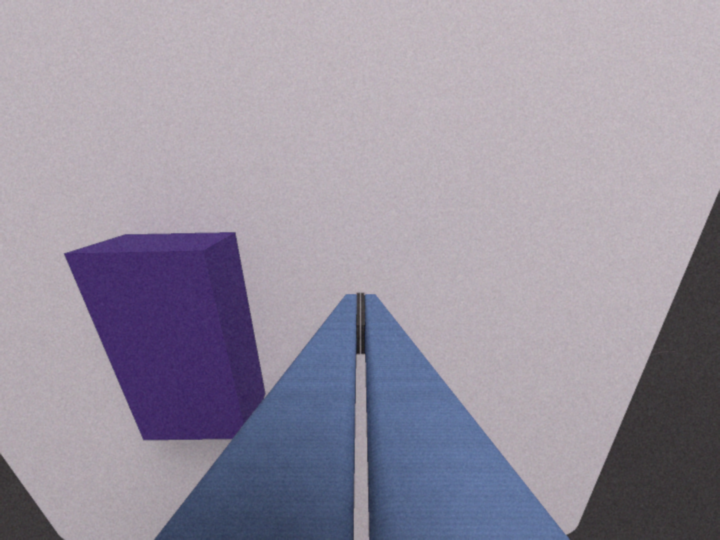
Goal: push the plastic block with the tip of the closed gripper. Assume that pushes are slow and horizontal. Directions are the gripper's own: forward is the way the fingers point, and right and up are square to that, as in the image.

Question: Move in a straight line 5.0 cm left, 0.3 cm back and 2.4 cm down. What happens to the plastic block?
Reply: It slides, and turns clockwise by about 25° (seen from above).

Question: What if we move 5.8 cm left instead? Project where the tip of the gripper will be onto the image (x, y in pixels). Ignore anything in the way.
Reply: (179, 306)
